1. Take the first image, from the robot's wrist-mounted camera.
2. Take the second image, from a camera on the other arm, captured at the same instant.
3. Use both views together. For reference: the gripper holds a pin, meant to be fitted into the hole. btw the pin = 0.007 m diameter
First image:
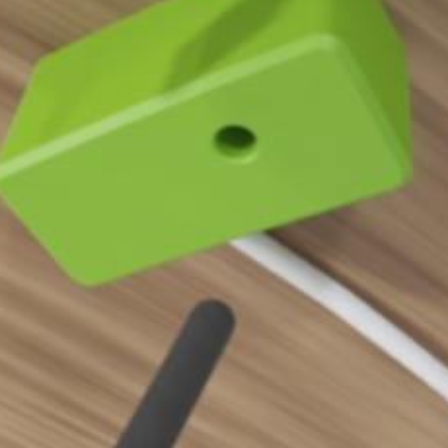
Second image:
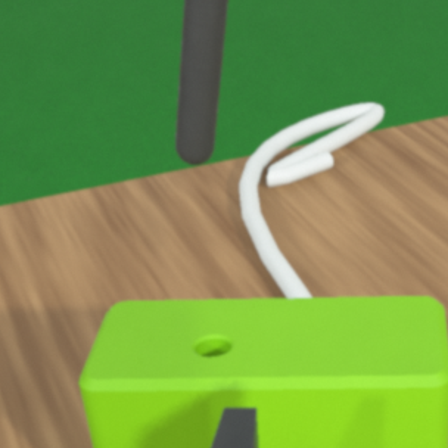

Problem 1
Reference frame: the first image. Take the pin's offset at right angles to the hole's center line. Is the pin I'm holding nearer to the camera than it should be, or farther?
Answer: It's farther than it should be.
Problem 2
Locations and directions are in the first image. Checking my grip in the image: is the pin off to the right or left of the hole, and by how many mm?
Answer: Right, 1.7 mm
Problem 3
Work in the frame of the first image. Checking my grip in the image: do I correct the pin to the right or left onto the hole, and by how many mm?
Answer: Left, 1.7 mm
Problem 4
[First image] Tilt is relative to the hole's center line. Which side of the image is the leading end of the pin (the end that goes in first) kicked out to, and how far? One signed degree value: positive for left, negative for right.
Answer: -14°
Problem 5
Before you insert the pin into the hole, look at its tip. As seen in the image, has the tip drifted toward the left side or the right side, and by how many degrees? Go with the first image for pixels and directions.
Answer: The right side, 14 degrees
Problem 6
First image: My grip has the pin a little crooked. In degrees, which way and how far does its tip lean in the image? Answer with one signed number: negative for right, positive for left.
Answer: -14°
